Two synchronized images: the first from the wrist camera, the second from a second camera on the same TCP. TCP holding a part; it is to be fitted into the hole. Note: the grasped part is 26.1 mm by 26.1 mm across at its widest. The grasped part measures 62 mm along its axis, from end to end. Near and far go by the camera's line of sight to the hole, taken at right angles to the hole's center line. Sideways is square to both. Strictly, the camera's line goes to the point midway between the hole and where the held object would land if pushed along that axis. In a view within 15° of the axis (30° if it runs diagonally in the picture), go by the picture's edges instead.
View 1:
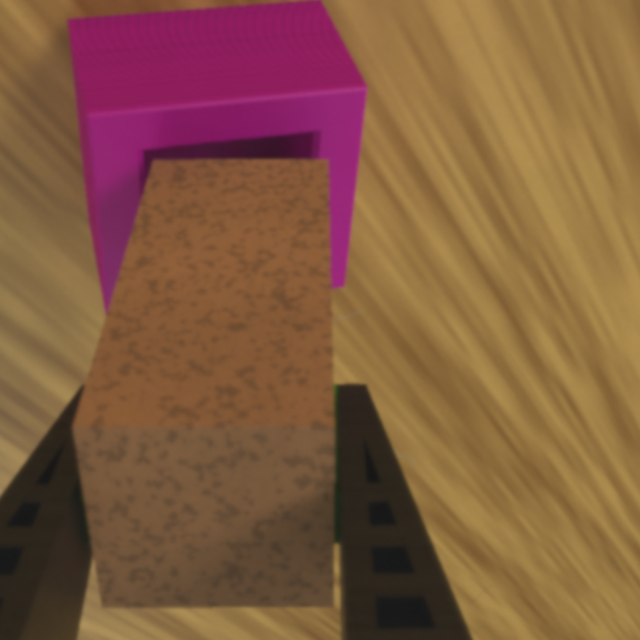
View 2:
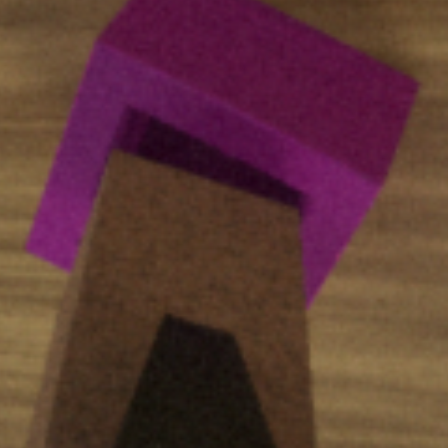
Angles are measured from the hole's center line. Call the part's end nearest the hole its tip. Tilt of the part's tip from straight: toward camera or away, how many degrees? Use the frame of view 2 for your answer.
Away, 17°
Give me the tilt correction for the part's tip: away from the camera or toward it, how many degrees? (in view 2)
Toward the camera, 17°
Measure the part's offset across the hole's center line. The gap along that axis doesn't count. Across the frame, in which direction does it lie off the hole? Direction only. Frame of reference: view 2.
right
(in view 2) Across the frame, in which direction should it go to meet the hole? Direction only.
left
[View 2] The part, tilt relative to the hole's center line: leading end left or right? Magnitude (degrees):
left, 11 deg
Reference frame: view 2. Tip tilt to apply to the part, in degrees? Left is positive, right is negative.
-11°
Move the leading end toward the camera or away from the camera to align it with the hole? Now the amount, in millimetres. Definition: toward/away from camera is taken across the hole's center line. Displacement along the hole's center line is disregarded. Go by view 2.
toward, 0.6 mm
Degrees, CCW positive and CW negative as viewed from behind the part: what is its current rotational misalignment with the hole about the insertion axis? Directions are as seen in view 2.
3°
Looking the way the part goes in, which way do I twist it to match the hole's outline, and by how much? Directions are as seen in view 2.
Clockwise, 3°
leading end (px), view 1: (244, 235)
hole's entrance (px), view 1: (230, 211)
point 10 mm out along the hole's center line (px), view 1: (243, 252)
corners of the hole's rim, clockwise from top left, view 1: (144, 153), (315, 135), (305, 261), (151, 282)
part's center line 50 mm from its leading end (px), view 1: (219, 447)
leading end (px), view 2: (175, 260)
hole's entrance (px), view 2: (187, 221)
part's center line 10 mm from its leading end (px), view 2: (171, 298)
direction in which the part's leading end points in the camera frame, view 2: [0.00, -0.53, 0.85]
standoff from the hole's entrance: 7.4 mm
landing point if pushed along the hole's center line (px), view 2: (193, 227)
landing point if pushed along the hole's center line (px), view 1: (234, 205)
